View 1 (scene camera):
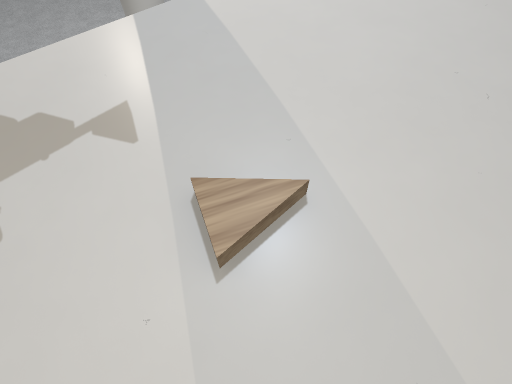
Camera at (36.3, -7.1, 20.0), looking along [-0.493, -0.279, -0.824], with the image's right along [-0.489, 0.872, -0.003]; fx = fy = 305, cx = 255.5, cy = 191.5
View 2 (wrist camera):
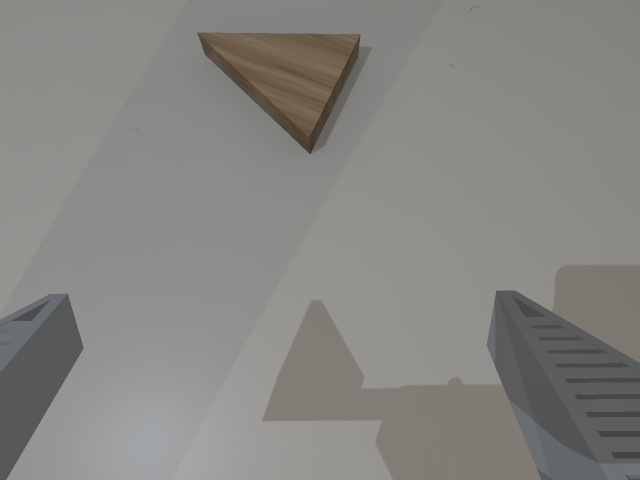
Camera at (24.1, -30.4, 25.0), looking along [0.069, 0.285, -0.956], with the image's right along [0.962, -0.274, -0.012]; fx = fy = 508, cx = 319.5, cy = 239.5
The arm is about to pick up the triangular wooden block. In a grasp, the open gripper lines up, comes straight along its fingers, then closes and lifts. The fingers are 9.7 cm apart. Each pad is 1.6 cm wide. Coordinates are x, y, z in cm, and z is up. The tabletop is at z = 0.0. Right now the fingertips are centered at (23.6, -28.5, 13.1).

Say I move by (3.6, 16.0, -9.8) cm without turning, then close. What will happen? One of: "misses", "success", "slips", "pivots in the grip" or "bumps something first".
misses
